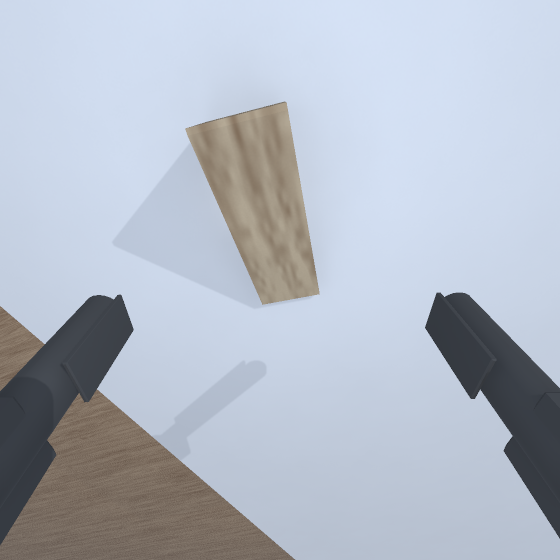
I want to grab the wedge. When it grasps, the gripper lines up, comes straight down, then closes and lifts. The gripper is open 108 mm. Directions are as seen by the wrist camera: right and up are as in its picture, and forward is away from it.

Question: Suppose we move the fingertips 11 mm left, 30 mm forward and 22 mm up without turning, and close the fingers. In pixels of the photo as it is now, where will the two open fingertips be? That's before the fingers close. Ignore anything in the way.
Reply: [138, 257] and [372, 255]

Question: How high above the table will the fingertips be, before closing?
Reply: 11 mm

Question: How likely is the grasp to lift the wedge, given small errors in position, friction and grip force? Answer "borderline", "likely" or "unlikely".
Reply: likely
